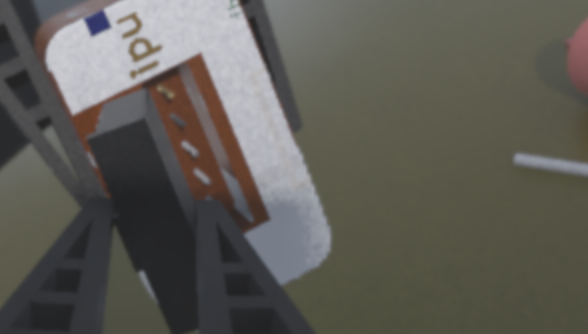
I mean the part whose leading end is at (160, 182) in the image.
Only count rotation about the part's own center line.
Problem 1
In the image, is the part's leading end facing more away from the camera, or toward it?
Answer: away

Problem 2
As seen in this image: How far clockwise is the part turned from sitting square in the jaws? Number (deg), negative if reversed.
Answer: -23

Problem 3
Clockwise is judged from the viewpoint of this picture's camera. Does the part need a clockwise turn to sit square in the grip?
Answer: yes

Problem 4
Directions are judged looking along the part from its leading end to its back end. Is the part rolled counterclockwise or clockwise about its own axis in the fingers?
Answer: clockwise
